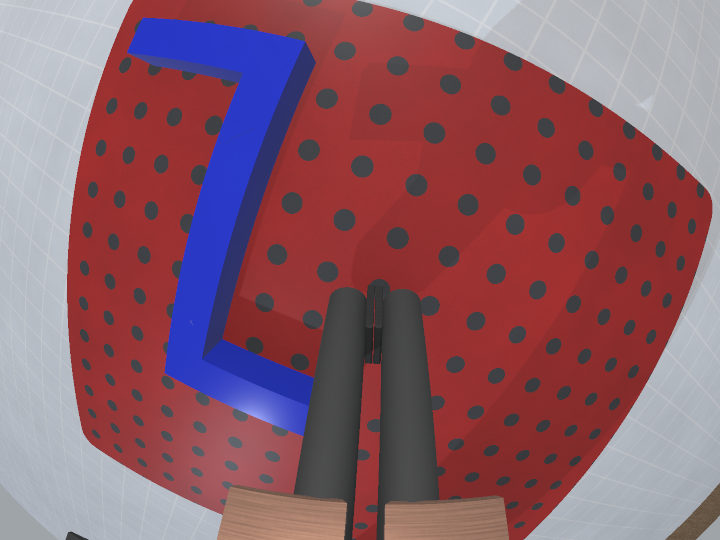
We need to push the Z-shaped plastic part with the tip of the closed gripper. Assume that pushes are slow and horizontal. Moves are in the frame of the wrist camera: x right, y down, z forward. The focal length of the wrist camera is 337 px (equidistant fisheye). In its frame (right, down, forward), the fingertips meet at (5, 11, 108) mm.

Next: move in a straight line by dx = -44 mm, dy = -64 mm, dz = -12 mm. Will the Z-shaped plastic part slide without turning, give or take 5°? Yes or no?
No

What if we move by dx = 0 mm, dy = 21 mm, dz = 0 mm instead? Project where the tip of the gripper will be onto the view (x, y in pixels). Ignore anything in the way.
(374, 368)

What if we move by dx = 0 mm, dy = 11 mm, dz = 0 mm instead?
(374, 337)
